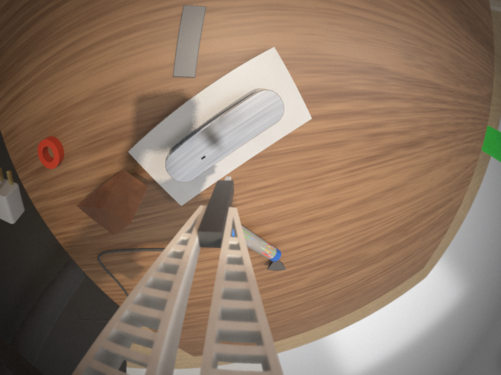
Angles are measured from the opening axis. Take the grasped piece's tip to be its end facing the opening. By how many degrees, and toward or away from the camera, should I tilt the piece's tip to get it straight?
8 degrees, toward the camera.

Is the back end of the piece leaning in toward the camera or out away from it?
toward

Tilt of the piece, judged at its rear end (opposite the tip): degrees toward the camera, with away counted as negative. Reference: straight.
8°

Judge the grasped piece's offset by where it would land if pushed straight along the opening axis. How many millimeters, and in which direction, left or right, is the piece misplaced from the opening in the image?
15.0 mm, right

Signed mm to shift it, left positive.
15.0 mm

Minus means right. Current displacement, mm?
-15.0 mm

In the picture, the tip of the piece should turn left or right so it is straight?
left

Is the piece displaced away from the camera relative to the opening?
Yes
